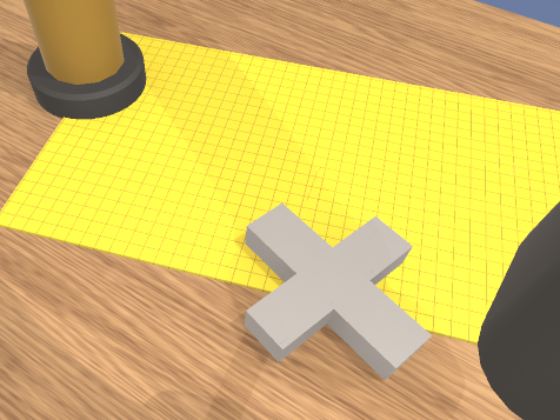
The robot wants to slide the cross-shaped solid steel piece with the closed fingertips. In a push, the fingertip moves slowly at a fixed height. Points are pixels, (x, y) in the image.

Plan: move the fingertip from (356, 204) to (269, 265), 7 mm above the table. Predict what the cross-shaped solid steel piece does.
It slides, and turns counterclockwise by about 30° (seen from above).
